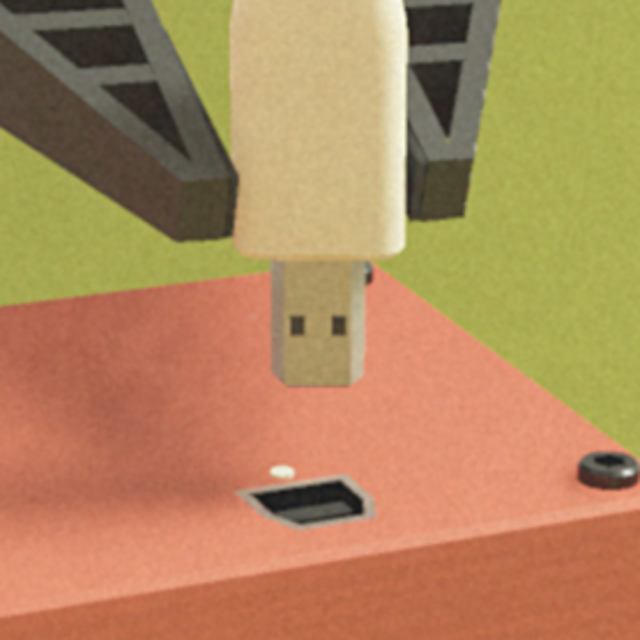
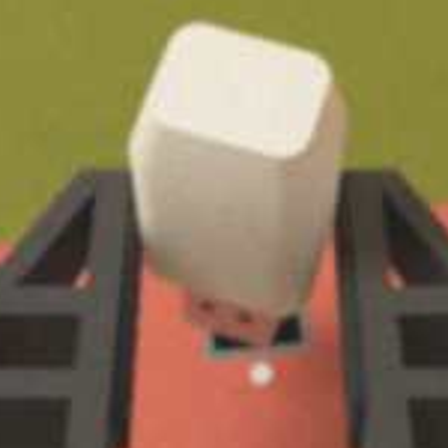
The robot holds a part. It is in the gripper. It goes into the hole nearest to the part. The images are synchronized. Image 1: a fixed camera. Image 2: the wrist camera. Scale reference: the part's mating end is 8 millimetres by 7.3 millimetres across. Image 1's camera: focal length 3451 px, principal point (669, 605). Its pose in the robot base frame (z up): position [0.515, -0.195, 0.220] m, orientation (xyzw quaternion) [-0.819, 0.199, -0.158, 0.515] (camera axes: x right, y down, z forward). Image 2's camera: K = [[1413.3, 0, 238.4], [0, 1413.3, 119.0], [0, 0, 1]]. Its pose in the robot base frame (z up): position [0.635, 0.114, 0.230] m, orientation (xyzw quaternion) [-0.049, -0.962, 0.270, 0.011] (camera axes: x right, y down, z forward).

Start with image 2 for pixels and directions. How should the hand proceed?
Turn the part 24 degrees counterclockwise, as seen from its top. Shift the part 1.4 mm right and 3.7 mm away from the camera. Then guide it straight in.
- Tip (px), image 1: (317, 373)
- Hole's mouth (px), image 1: (313, 503)
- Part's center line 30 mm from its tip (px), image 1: (318, 35)
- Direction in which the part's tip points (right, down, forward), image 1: [-0.04, 0.91, 0.40]
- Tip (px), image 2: (238, 300)
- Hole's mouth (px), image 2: (253, 310)
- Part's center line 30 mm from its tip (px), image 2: (238, 139)
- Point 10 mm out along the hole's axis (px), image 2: (254, 266)
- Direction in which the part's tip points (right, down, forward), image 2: [0.00, 0.50, 0.86]
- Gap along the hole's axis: 10.6 mm
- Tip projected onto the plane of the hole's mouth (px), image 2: (239, 345)
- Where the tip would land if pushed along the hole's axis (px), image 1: (316, 485)

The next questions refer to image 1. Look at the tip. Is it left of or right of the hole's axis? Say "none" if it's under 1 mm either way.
none
